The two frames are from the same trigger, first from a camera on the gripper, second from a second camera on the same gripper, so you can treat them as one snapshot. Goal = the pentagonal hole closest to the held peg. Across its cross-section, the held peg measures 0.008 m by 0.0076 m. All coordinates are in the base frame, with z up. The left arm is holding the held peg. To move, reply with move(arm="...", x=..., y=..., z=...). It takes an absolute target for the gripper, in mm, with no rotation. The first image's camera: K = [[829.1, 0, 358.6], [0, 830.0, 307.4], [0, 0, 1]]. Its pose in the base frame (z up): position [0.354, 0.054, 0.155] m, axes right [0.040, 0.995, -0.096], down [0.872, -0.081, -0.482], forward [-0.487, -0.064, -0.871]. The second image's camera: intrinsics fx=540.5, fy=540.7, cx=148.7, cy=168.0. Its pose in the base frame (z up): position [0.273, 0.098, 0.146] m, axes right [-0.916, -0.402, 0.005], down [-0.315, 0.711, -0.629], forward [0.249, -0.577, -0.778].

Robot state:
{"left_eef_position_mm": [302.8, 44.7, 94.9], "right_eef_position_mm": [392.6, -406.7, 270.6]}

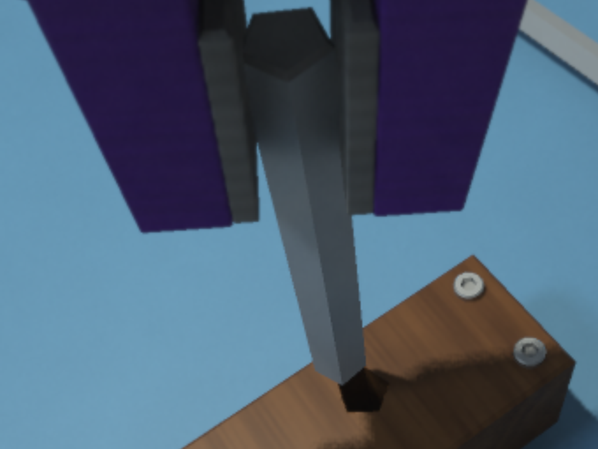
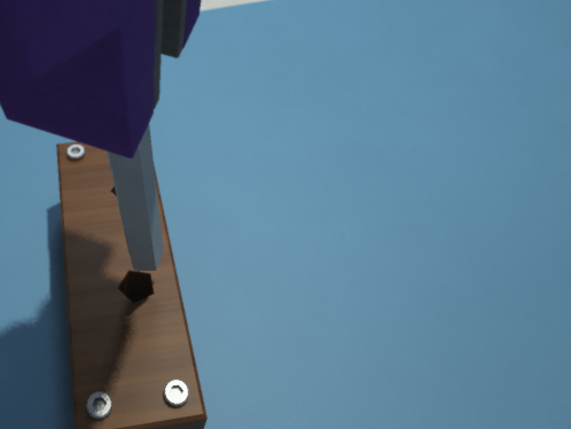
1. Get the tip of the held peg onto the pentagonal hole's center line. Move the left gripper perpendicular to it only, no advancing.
move(arm="left", x=303.9, y=47.5, z=94.9)
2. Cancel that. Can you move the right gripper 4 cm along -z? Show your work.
Now at [392.6, -406.7, 270.6]
Move by [0.0, 0.0, -40.0]
x: 392.6 + 0.0 = 392.6
y: -406.7 + 0.0 = -406.7
z: 270.6 - 40.0 = 230.6
So: move(arm="right", x=392.6, y=-406.7, z=230.6)
